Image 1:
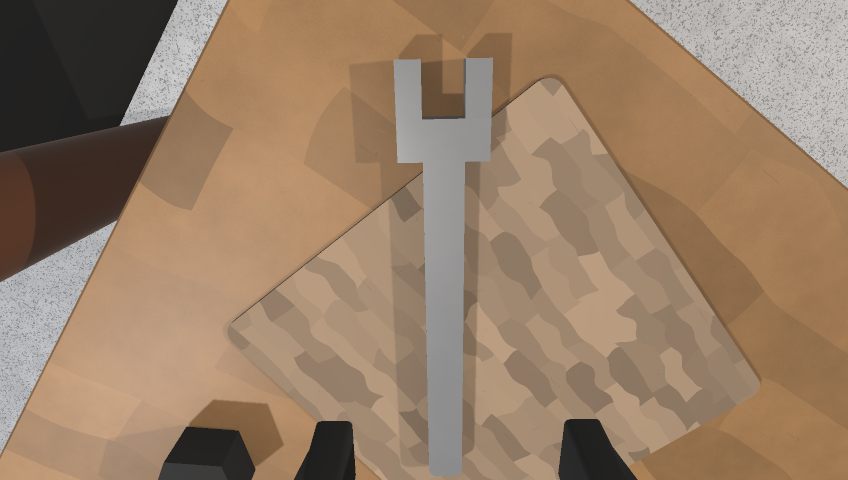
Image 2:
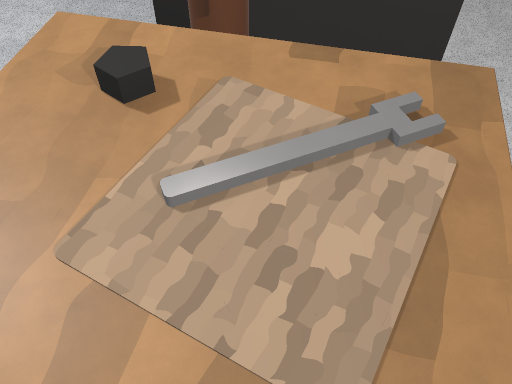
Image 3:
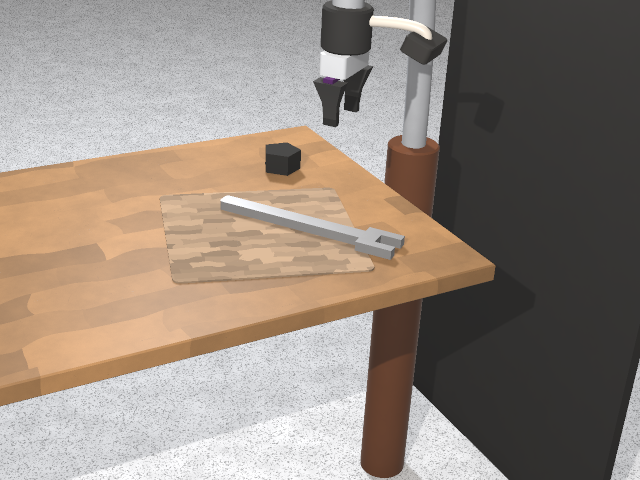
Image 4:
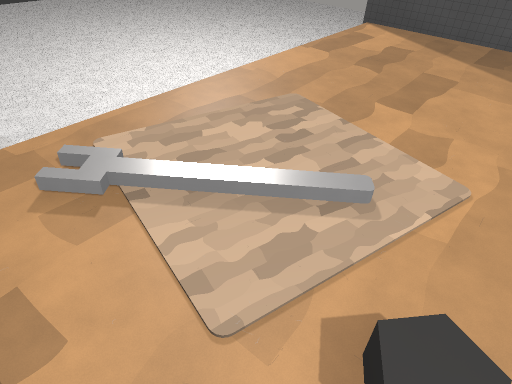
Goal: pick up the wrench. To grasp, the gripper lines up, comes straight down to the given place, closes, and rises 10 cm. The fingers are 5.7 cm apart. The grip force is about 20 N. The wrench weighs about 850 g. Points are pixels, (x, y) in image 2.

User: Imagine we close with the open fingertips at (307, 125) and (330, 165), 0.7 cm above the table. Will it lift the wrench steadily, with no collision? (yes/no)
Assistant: yes
